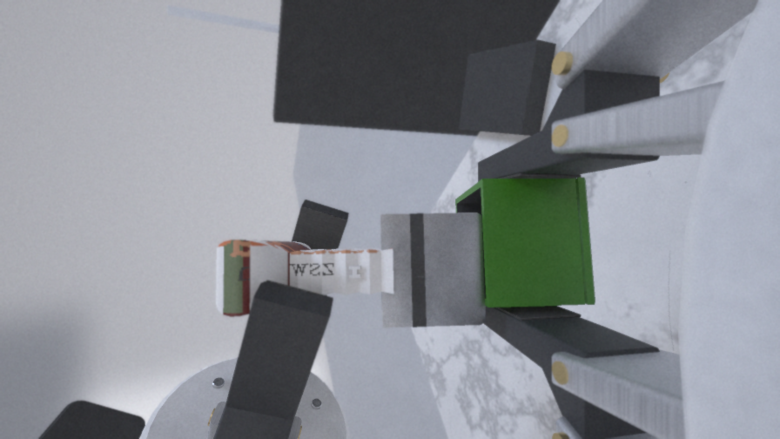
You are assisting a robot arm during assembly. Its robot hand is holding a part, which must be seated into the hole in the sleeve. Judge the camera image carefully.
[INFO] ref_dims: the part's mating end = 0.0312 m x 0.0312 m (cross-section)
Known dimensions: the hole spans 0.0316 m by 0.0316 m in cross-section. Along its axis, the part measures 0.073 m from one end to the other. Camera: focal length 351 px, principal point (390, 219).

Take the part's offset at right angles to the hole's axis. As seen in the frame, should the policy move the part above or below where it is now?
Above
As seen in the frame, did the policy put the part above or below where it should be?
Below
